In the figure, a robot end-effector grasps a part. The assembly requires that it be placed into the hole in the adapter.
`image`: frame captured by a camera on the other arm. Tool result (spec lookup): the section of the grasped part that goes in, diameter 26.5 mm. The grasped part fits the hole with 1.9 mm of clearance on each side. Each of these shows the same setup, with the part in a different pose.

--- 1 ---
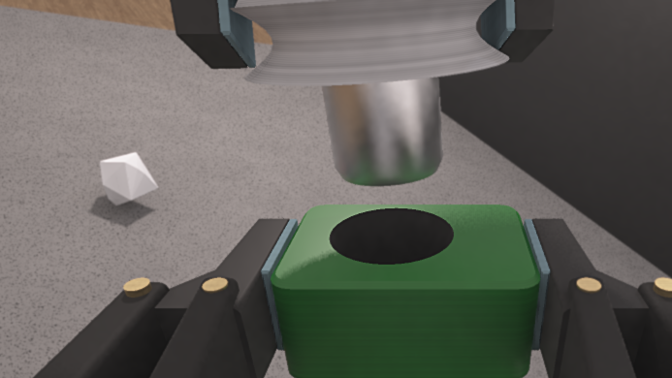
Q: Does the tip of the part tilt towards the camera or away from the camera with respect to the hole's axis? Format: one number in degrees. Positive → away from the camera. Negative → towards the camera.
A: -3
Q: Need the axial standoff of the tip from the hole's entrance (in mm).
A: 13.0

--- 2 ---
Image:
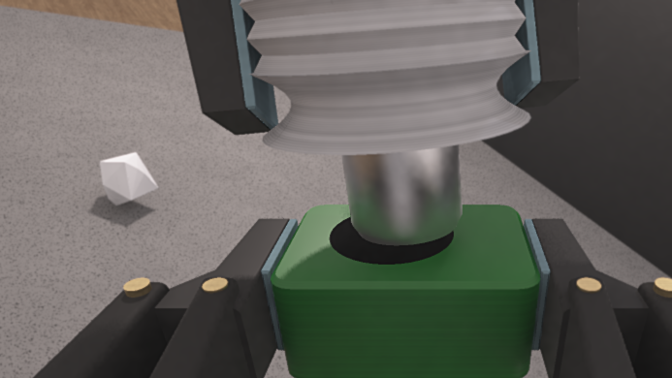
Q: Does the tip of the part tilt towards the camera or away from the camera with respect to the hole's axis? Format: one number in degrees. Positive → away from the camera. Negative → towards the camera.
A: -5
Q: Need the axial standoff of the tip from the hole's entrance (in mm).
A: 2.2

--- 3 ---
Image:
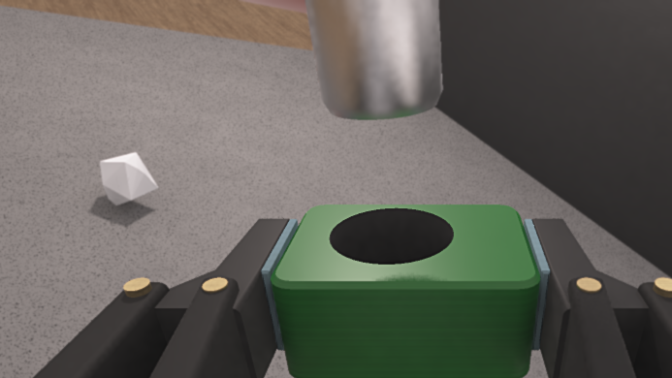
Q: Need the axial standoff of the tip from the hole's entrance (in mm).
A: 29.6

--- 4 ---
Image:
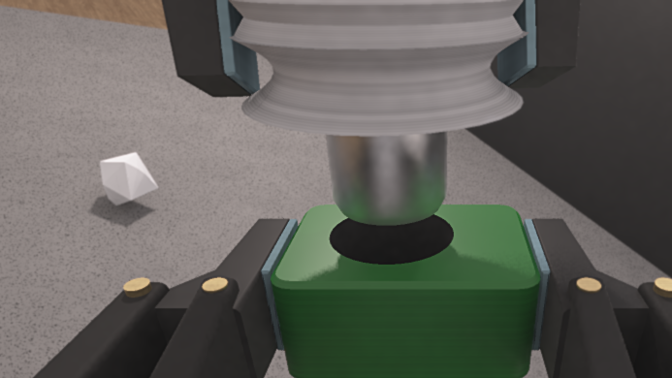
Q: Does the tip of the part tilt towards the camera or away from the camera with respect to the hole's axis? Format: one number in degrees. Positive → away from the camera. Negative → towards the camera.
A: 0
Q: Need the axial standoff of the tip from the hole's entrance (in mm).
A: 7.9
